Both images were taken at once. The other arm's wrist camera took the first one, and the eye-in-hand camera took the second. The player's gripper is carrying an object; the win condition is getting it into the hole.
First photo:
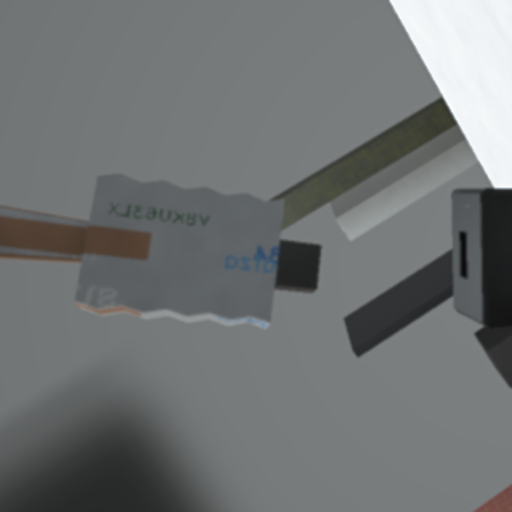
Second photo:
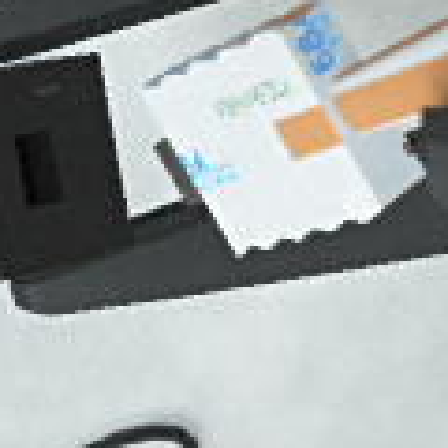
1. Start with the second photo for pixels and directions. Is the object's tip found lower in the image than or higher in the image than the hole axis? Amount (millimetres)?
Lower, 0.1 mm
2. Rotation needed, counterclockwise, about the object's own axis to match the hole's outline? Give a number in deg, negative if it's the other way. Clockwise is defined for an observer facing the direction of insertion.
-17.6
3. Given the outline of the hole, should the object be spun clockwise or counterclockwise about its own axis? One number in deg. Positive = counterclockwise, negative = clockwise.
-17.6
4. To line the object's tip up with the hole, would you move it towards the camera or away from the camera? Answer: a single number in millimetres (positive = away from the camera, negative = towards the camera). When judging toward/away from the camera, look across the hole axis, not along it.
-3.2
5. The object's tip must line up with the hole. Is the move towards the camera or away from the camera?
Towards
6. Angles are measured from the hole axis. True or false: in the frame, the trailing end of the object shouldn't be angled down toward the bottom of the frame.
False
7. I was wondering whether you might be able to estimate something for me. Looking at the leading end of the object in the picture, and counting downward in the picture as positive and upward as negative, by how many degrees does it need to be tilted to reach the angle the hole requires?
-10.0°
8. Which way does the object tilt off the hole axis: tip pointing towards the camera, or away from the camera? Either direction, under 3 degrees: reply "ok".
ok
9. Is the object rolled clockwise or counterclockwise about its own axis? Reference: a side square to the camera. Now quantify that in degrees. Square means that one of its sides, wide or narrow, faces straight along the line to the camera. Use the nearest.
Counterclockwise, 12.1 degrees
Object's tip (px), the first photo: (317, 269)
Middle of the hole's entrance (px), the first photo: (463, 254)
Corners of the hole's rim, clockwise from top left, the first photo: (459, 230), (466, 232), (467, 279), (460, 276)
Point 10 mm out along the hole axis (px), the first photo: (398, 257)
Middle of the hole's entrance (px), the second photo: (38, 168)
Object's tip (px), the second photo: (181, 168)
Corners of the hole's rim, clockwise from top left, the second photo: (13, 136), (50, 128), (63, 200), (27, 209)
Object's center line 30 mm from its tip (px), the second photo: (376, 95)
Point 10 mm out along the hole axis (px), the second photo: (86, 168)
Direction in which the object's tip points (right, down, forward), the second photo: [-0.60, 0.25, 0.76]
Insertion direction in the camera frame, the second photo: [-0.63, 0.08, 0.77]
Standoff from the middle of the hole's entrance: 21.8 mm
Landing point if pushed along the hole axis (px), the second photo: (68, 169)
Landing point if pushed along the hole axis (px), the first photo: (469, 261)
